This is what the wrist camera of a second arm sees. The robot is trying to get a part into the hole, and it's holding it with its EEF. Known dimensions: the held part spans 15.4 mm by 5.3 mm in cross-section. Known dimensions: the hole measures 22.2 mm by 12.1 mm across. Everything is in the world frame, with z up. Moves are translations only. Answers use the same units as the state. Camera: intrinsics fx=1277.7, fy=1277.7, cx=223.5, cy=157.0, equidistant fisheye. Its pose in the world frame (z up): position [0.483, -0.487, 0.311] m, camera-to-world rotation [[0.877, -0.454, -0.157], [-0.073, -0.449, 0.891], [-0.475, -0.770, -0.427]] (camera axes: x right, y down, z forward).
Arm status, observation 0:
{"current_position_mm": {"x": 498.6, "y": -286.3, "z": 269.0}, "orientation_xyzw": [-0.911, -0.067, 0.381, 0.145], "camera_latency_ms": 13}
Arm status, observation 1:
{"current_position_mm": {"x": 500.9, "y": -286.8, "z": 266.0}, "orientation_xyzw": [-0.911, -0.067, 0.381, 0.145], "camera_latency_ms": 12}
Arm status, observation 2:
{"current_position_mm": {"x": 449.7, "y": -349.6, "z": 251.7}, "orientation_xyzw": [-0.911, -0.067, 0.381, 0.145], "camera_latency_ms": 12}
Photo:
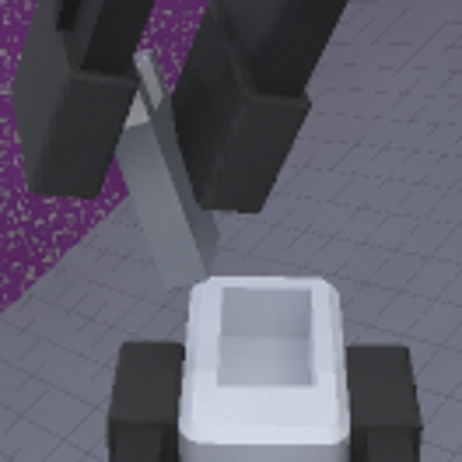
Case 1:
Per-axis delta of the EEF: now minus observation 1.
{"x": -51.2, "y": -62.8, "z": -14.3}
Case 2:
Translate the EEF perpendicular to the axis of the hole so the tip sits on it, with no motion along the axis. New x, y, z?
{"x": 457.6, "y": -350.5, "z": 247.4}
